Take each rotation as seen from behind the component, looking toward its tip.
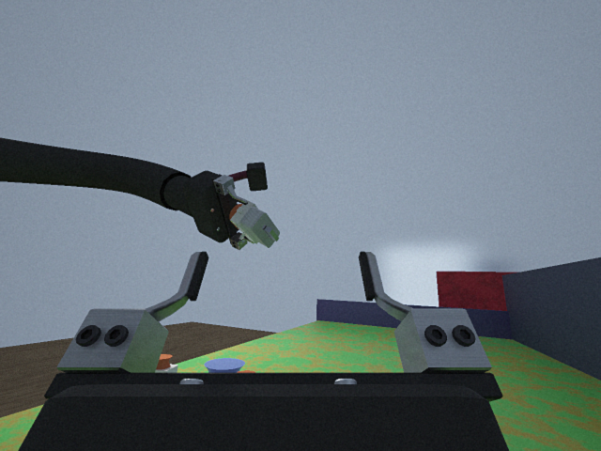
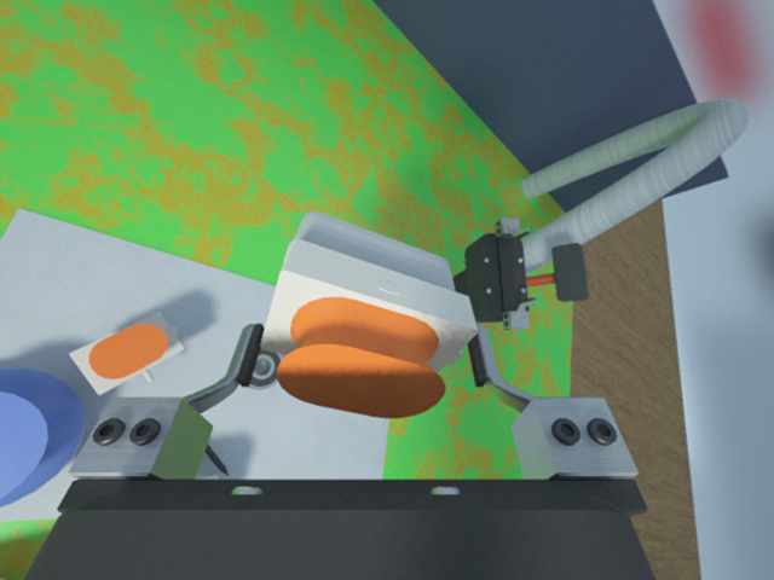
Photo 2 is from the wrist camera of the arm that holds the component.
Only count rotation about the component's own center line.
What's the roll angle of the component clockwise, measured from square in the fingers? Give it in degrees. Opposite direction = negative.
+23
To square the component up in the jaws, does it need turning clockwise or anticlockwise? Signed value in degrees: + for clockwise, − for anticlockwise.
-23
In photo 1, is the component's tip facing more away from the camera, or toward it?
toward
